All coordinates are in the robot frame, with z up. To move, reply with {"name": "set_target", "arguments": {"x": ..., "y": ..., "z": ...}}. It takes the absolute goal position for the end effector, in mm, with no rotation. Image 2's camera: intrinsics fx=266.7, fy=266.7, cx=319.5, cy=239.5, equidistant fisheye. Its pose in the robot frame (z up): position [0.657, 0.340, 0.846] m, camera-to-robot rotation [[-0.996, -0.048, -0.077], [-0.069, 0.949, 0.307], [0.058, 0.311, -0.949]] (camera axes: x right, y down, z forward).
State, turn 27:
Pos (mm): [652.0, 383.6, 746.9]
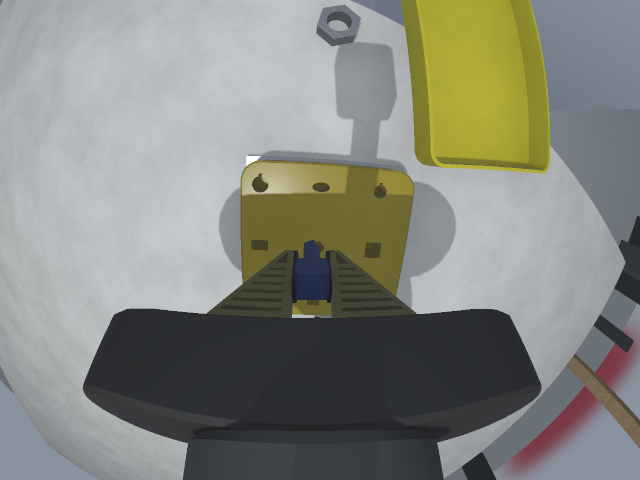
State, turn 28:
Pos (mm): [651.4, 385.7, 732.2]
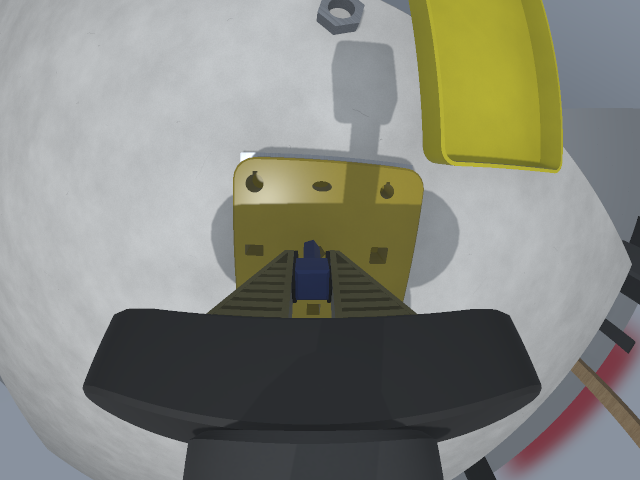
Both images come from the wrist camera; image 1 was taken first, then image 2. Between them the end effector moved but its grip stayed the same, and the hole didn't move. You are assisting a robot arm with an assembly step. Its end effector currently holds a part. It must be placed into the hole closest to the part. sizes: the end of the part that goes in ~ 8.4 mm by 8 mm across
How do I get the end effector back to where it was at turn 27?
{"name": "set_target", "arguments": {"x": 652.0, "y": 383.6, "z": 746.9}}
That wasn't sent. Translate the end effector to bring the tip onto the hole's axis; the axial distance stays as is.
{"name": "set_target", "arguments": {"x": 647.6, "y": 390.1, "z": 732.2}}
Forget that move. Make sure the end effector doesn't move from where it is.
{"name": "set_target", "arguments": {"x": 651.4, "y": 385.7, "z": 732.2}}
